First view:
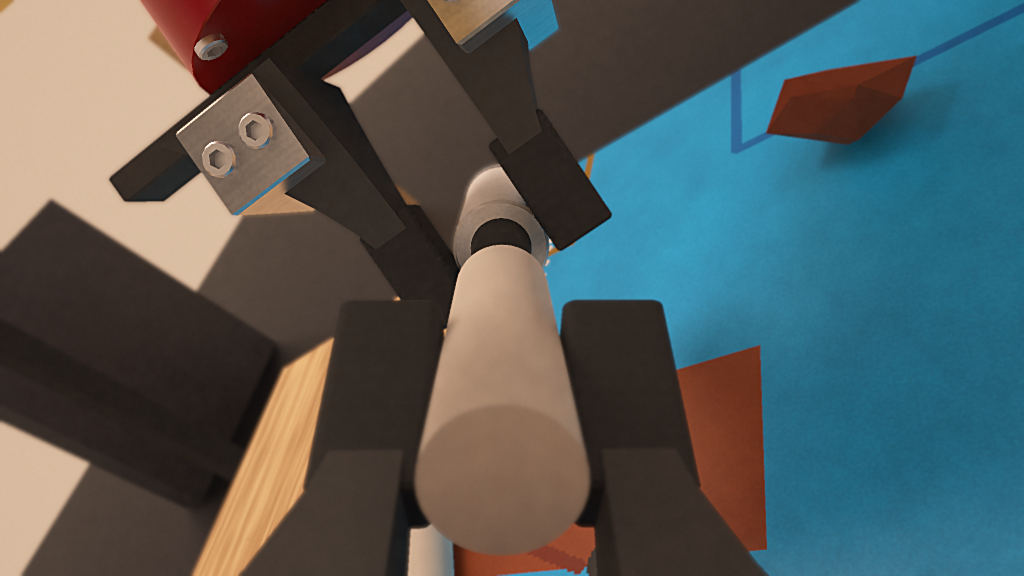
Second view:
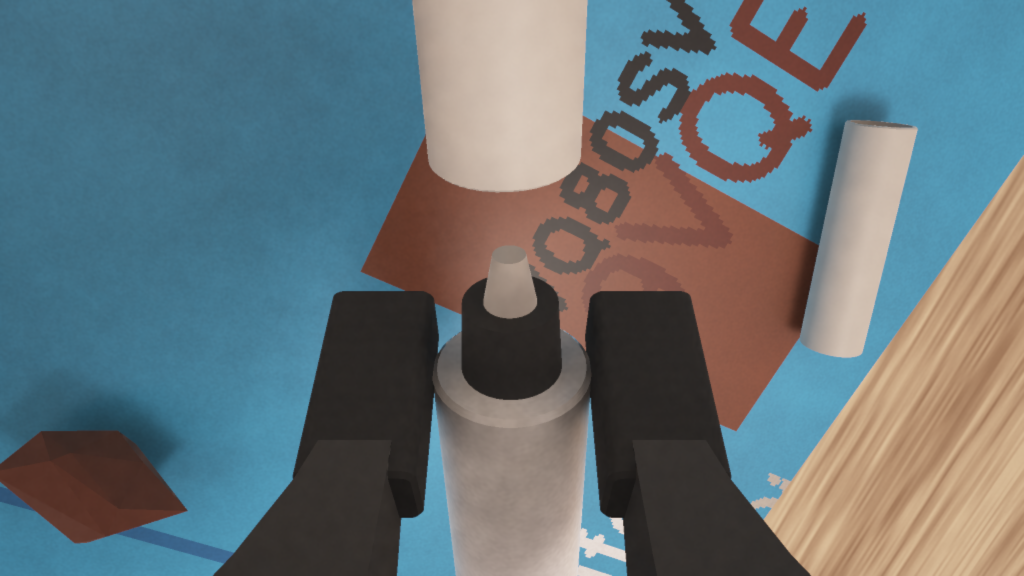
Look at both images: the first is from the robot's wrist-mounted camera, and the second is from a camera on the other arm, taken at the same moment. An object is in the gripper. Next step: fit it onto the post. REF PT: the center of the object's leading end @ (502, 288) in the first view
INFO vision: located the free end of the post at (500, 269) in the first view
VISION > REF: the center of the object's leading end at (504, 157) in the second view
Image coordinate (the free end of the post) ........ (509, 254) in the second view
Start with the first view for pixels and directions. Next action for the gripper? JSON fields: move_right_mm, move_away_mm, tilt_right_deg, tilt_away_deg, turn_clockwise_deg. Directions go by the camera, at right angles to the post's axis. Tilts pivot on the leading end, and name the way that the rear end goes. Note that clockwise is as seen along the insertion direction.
{"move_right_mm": -0.2, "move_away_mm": 0.0, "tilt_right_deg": 0, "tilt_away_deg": 0, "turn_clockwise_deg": 0}
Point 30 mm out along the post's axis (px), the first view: (499, 337)
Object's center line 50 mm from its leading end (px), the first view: (502, 476)
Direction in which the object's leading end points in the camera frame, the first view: [-0.01, -0.30, 0.95]
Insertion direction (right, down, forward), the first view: [-0.01, -0.30, 0.95]
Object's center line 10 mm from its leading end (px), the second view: (501, 45)
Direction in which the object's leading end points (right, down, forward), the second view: [0.02, 0.81, 0.59]
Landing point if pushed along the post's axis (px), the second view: (507, 253)
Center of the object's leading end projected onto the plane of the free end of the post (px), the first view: (502, 269)
